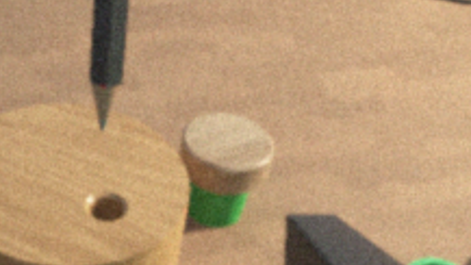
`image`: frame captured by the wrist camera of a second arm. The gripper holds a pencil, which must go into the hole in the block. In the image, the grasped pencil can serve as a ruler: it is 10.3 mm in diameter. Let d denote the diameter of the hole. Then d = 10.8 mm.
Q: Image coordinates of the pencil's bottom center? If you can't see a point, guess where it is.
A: x=102, y=130
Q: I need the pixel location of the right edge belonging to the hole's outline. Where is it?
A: x=124, y=208
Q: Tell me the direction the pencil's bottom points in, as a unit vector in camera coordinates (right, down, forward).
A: [-0.06, 0.81, 0.58]
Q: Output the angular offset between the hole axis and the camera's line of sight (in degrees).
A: 46.8°
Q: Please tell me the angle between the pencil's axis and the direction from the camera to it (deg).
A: 56.4°
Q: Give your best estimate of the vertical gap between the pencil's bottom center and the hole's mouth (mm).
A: 24 mm
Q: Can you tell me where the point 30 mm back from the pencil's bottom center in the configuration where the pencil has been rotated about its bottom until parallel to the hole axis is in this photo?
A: x=110, y=40
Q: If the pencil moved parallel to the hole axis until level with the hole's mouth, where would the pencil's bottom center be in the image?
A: x=96, y=192
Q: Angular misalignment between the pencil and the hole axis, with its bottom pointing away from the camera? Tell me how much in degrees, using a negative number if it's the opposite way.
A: -4.4
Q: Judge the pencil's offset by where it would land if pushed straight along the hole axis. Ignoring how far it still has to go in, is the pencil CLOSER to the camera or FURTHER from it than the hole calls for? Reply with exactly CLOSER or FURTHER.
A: FURTHER
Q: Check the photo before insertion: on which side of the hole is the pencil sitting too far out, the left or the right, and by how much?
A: The left, 3 mm
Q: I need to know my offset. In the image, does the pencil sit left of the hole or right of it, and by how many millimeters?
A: Left of it, 3 mm
